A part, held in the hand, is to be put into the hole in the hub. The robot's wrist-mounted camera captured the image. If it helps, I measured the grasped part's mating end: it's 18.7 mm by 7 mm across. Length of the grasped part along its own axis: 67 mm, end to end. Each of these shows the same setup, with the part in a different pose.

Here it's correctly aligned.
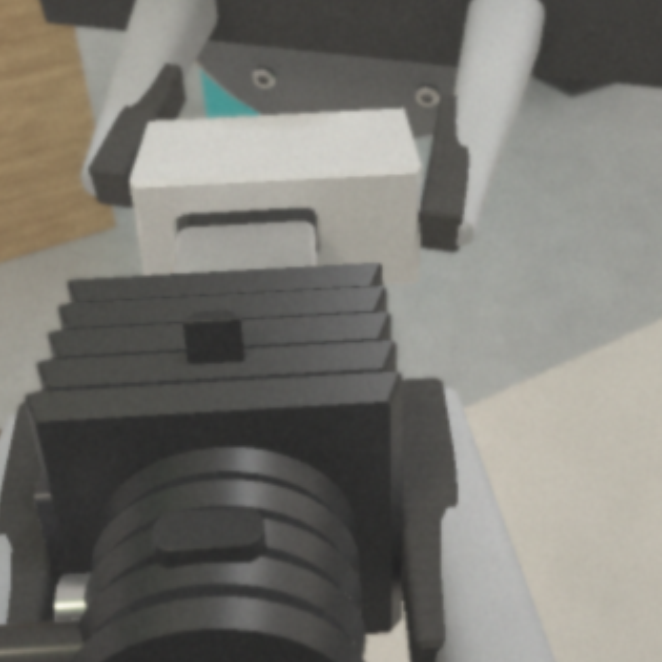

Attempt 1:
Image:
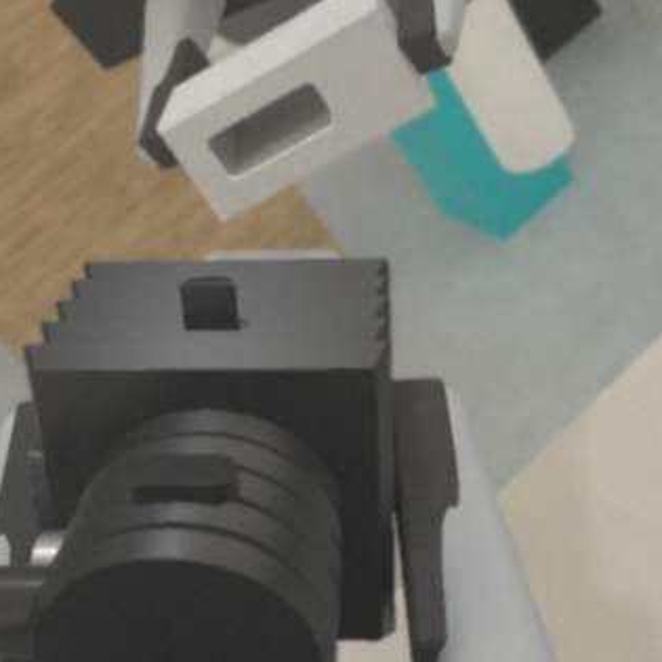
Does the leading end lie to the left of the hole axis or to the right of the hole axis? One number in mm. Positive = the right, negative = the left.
2.7

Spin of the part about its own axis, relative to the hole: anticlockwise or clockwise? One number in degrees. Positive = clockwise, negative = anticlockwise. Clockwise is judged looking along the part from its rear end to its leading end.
28

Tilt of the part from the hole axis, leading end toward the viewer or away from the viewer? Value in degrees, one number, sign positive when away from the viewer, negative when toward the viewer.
5
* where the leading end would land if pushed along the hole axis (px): (280, 201)
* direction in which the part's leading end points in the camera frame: [0.05, -0.34, 0.94]

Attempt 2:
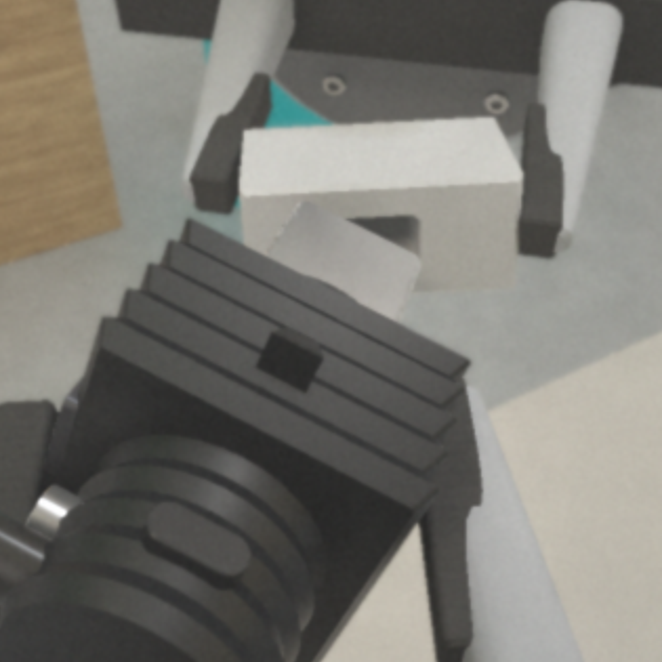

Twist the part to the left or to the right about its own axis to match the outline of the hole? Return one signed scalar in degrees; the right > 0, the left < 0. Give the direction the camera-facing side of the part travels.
-23
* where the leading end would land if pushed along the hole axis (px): (350, 226)
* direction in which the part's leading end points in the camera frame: [0.29, -0.46, 0.84]
